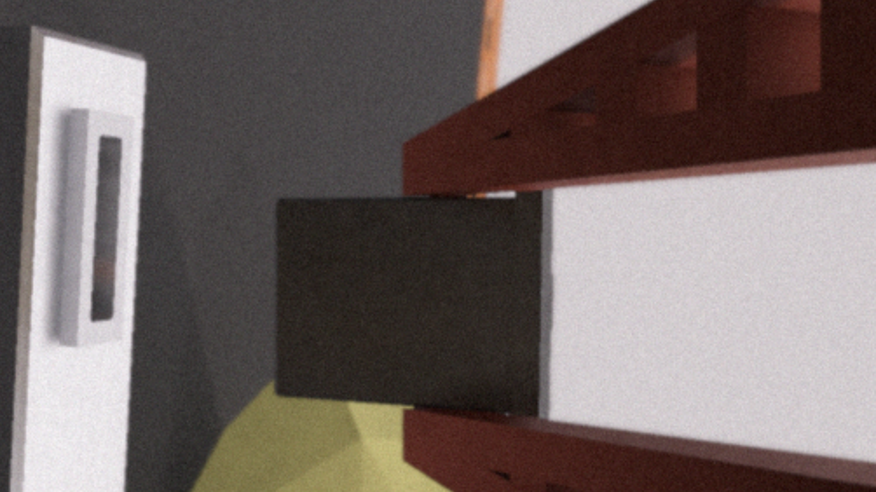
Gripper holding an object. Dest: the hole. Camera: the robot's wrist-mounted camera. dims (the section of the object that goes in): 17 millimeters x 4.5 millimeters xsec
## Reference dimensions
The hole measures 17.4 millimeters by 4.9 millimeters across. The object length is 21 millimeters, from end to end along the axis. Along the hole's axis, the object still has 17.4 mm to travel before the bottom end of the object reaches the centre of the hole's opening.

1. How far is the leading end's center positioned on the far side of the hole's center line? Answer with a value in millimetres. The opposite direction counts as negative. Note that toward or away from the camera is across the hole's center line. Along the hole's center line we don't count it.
0.3
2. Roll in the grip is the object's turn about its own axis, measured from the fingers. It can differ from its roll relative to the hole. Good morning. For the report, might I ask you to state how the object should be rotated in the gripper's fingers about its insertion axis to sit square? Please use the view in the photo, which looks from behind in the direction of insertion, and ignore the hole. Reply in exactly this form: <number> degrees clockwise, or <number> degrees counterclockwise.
3 degrees clockwise
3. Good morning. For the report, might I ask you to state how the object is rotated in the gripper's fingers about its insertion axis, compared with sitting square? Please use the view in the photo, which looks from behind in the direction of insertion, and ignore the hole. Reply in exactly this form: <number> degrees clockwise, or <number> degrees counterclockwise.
3 degrees counterclockwise
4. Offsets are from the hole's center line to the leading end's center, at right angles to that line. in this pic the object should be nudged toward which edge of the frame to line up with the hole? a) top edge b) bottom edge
a
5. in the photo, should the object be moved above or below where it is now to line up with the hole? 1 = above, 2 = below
1
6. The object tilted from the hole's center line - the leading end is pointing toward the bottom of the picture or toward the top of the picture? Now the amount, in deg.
3 deg down
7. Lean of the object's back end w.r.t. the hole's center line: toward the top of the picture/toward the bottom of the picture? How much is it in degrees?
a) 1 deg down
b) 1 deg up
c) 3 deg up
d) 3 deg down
c
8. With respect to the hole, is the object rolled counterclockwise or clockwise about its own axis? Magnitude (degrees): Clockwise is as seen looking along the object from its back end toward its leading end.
1 deg counterclockwise
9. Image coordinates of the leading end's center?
(282,296)
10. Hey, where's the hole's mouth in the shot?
(106,229)
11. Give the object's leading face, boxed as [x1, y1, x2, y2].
[273, 198, 292, 397]
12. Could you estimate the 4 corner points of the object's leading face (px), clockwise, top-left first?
(274,198), (292,198), (290,390), (273,397)
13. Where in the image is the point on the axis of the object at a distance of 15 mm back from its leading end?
(461,302)
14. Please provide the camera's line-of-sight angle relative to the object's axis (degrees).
70
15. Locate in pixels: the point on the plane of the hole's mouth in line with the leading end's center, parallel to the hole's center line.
(103,281)
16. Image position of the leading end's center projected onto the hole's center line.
(285,239)
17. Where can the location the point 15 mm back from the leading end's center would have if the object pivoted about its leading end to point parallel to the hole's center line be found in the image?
(461,311)
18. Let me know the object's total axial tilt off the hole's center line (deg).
3
